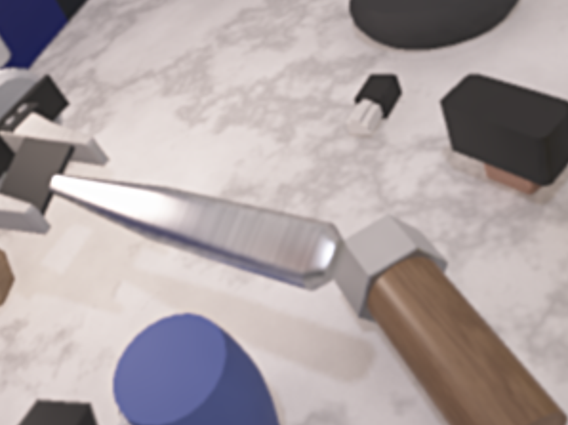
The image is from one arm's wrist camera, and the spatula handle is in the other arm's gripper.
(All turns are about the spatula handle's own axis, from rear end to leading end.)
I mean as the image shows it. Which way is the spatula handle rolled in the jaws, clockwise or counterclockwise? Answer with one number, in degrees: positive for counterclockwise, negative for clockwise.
19

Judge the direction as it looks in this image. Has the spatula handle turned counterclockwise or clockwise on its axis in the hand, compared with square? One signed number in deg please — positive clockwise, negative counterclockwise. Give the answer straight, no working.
-19

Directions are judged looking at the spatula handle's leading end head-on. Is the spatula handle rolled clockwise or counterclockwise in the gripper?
Counterclockwise

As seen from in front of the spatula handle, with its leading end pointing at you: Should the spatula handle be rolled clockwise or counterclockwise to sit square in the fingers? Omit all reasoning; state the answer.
Clockwise
